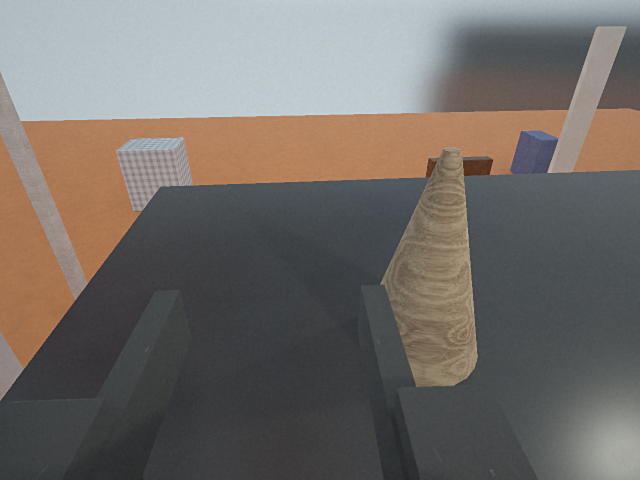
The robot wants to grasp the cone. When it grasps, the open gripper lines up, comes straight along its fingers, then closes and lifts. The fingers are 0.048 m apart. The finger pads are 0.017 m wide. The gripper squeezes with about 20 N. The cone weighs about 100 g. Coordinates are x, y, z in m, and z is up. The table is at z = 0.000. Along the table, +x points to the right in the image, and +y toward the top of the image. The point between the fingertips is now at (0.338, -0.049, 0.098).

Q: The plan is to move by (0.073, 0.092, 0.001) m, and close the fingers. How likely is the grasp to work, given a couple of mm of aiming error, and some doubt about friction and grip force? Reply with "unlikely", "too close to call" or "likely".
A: likely

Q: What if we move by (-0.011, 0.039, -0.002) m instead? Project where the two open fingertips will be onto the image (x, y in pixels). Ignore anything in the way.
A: (193, 244) and (320, 241)

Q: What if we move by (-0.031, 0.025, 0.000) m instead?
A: (119, 260) and (261, 257)

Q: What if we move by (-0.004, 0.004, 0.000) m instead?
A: (178, 302) and (343, 297)

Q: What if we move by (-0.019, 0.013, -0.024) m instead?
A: (155, 337) and (295, 333)

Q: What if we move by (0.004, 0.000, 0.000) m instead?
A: (202, 310) and (372, 305)

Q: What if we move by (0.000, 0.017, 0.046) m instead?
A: (175, 129) and (361, 127)

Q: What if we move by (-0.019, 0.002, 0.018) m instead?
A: (103, 253) and (289, 249)
